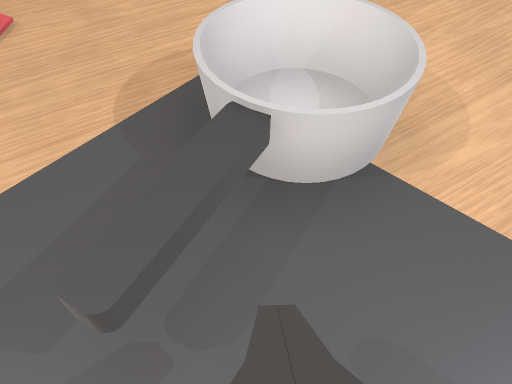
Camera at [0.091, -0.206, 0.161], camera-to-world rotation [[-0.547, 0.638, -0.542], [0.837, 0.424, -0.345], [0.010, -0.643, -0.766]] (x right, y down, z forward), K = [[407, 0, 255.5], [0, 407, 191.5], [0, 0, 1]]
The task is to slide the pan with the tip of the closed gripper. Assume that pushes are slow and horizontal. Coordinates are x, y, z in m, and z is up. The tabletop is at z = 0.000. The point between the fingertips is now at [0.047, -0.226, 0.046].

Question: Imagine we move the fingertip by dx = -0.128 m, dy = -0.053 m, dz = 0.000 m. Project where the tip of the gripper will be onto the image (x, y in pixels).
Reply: [318, 61]

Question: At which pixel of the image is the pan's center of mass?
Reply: [295, 99]

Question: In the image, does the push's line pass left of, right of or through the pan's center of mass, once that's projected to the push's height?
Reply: Right of it

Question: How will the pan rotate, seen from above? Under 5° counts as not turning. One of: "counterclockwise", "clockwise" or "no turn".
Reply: counterclockwise
